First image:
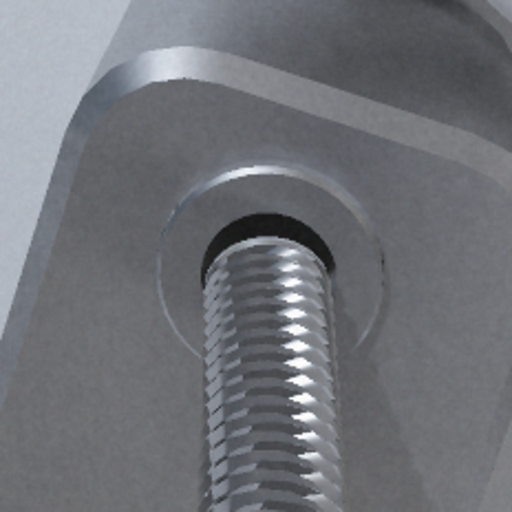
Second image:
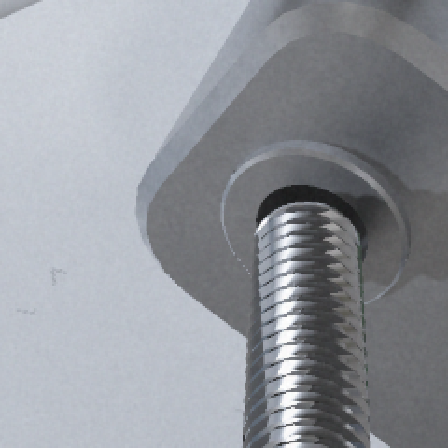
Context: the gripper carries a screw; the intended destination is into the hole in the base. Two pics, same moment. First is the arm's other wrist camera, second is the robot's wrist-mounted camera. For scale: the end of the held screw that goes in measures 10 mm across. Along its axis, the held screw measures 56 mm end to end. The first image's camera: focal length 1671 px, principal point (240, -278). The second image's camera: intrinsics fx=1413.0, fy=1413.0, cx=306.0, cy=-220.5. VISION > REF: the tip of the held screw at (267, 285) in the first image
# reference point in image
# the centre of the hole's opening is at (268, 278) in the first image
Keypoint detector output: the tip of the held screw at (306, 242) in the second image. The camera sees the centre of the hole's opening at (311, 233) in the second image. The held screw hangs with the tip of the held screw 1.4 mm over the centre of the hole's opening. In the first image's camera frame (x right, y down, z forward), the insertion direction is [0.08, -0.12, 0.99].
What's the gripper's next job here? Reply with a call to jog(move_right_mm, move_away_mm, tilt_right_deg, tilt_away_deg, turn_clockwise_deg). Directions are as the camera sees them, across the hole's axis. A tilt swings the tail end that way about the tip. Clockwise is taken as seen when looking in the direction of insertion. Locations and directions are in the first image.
jog(0.1, 0.1, -6, -14, 0)
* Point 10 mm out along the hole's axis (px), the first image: (260, 340)
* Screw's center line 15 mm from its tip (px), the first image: (270, 435)
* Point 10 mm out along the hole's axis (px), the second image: (280, 309)
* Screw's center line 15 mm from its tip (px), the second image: (306, 369)
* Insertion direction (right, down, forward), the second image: [0.27, -0.36, 0.89]
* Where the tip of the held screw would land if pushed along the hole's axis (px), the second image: (310, 233)
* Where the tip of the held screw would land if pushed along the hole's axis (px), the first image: (268, 276)
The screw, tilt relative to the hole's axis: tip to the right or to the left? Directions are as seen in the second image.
Left
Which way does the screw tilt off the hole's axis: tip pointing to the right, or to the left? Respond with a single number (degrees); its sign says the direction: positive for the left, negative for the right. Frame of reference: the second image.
15
